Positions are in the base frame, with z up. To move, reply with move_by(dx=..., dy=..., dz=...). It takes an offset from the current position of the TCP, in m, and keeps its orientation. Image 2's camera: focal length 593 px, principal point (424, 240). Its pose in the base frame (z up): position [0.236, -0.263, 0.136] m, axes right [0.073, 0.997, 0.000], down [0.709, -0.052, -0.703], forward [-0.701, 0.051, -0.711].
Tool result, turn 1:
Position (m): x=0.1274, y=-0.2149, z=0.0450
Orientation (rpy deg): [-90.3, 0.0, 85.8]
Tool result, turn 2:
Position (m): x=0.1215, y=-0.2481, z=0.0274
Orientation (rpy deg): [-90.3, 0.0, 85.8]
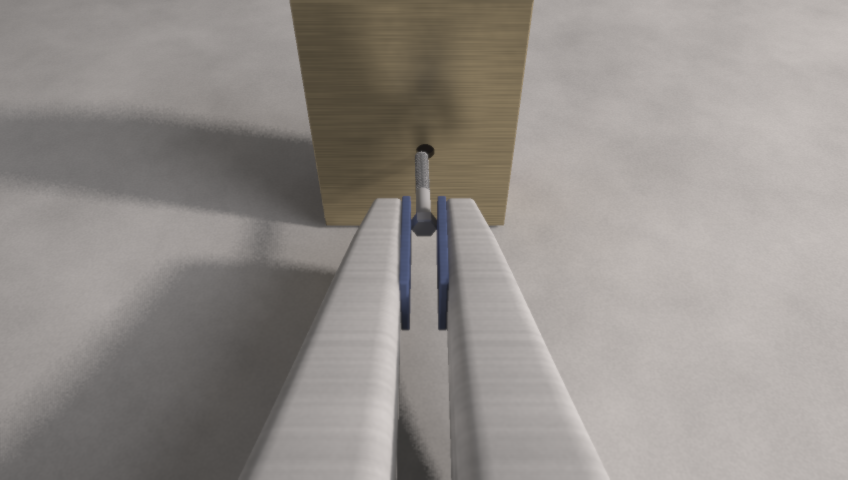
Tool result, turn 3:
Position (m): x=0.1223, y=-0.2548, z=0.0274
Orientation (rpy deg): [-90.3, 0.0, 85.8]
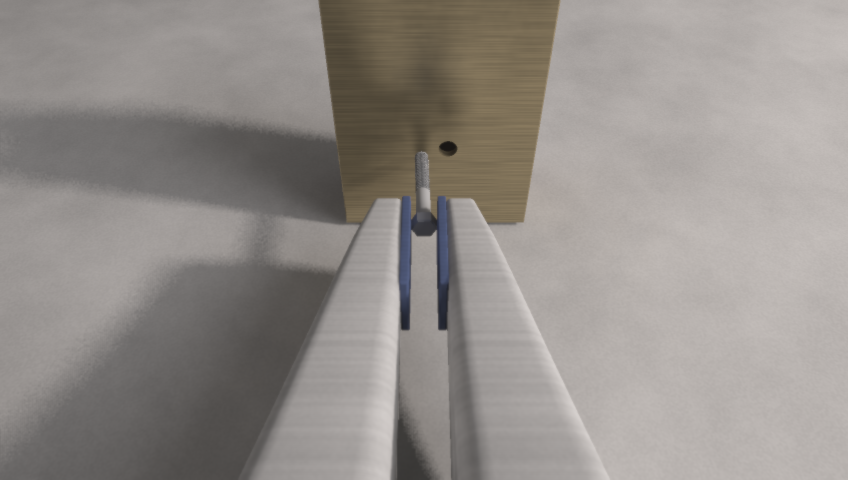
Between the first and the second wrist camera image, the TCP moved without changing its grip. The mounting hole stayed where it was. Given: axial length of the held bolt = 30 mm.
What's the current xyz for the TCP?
x=0.1223, y=-0.2548, z=0.0274

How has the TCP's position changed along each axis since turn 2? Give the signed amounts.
x=0.0008, y=-0.0067, z=0.0000

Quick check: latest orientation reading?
[-90.3, 0.0, 85.8]

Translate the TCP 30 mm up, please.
move_by(dx=0.0000, dy=0.0000, dz=0.0300)
